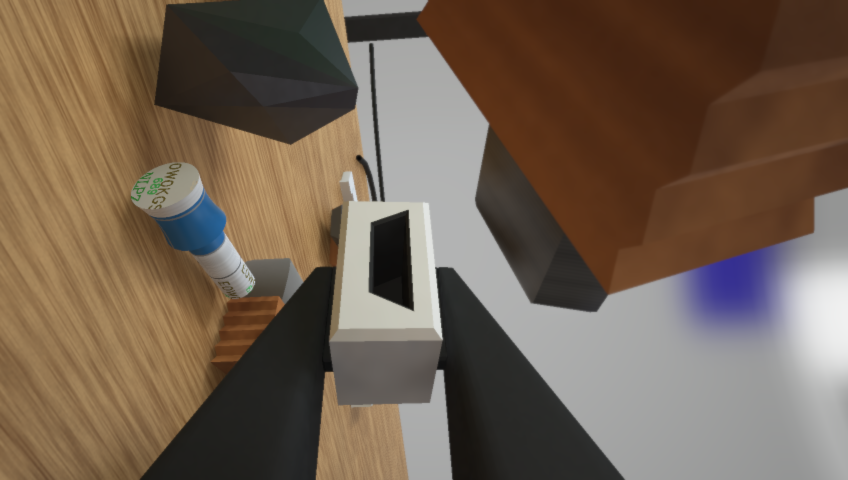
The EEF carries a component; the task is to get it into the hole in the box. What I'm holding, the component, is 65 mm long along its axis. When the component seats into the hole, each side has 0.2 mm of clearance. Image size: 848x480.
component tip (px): [522, 245]
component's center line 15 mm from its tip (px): [552, 158]
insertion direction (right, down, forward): [-0.08, 0.69, 0.72]
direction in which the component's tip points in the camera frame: [-0.04, 0.63, 0.78]
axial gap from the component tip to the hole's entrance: 24.8 mm
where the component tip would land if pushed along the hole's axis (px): [488, 343]

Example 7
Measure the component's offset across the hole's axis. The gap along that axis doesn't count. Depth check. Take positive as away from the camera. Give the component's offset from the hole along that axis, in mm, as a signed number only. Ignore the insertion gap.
-16.6

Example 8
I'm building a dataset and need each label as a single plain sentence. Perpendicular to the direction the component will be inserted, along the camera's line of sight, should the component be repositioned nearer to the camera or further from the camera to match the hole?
It should be repositioned further from the camera.

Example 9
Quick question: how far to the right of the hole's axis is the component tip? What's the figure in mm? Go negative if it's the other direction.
20.7

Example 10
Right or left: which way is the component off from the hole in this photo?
It's off to the right.

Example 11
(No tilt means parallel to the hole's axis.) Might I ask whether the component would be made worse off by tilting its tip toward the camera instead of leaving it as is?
No

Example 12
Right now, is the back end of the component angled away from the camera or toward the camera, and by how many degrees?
Toward the camera, 5 degrees

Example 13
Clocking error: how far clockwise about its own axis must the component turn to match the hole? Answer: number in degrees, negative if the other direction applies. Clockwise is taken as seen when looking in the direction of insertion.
16

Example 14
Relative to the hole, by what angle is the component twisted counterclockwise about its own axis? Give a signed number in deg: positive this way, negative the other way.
16

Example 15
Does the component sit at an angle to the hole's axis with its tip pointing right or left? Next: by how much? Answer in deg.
1° right
